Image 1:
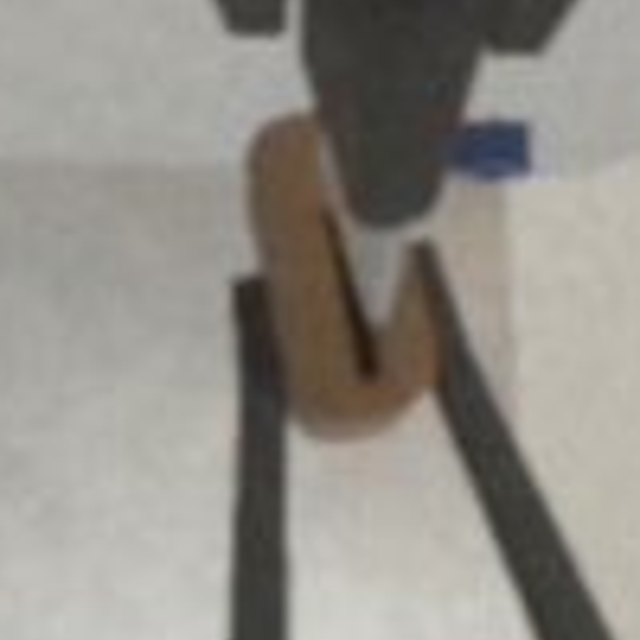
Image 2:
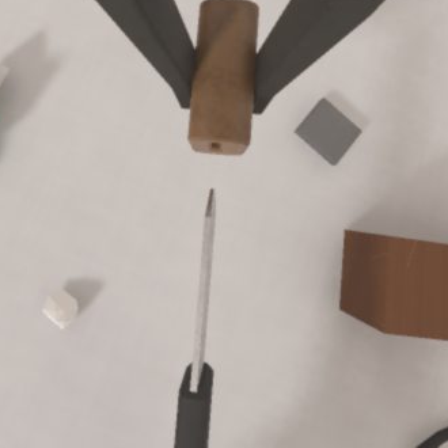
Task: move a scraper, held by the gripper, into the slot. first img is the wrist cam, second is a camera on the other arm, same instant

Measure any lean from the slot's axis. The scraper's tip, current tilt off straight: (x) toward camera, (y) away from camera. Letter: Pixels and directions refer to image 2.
x
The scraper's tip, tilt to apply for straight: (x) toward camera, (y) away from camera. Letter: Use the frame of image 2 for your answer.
y
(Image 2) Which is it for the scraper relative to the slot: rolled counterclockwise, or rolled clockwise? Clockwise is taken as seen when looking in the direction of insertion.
Counterclockwise
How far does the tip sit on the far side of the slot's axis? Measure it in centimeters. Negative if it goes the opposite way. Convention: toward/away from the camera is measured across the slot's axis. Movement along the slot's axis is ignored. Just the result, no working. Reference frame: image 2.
0.31
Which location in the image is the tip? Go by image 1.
x=350, y=250
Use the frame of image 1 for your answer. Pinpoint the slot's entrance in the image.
x=351, y=289
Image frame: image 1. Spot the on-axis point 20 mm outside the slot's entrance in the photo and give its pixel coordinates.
x=358, y=265
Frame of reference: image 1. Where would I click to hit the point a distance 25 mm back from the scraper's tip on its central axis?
x=356, y=201
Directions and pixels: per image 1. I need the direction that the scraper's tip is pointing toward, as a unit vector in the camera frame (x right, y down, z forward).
[0.03, 0.29, 0.96]
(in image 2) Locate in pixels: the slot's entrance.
x=215, y=147
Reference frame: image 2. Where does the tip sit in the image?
x=212, y=188
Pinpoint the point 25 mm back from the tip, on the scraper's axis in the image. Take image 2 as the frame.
x=206, y=268
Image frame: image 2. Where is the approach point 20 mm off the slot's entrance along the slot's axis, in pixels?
x=210, y=211
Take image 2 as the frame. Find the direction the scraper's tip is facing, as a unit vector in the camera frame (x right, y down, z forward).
[0.09, -0.99, 0.11]
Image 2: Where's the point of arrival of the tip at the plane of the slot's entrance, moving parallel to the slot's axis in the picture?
x=216, y=148
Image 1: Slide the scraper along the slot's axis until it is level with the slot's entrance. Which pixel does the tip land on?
x=346, y=266
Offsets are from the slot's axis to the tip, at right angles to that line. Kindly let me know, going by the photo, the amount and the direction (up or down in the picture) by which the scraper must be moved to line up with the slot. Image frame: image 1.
Down, 3.0 mm
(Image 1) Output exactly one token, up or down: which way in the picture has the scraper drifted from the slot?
up
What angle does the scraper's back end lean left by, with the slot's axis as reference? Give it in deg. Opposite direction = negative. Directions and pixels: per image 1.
1
